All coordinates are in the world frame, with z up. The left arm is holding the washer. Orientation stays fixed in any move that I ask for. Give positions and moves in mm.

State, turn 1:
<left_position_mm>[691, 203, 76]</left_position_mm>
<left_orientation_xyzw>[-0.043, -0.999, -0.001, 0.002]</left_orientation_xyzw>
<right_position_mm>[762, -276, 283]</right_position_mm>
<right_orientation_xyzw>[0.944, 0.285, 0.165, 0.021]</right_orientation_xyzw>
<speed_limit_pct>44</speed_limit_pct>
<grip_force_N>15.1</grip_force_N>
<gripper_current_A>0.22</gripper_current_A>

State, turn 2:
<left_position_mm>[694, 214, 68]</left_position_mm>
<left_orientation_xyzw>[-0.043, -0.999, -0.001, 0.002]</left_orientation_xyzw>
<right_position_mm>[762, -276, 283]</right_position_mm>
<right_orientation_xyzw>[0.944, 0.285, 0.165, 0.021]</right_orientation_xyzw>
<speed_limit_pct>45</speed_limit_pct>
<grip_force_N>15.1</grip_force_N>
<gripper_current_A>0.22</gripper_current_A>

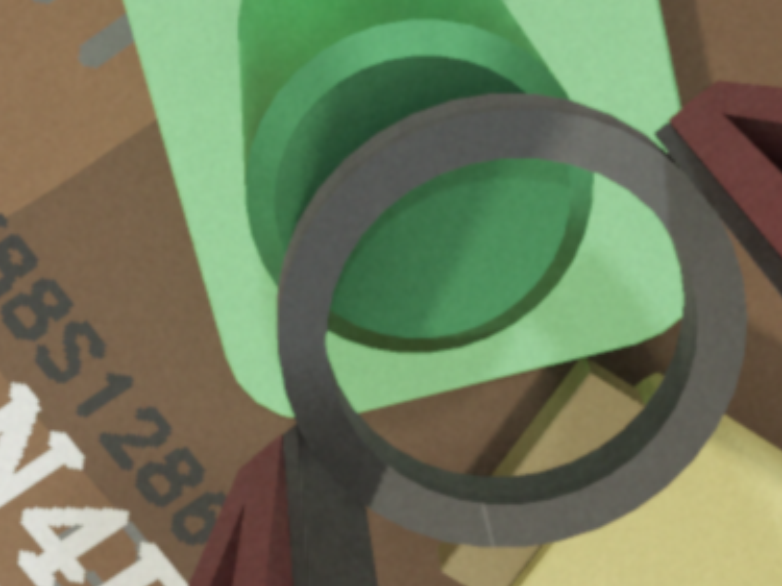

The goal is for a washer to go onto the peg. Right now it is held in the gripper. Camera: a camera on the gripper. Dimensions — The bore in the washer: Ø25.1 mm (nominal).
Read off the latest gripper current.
0.22 A
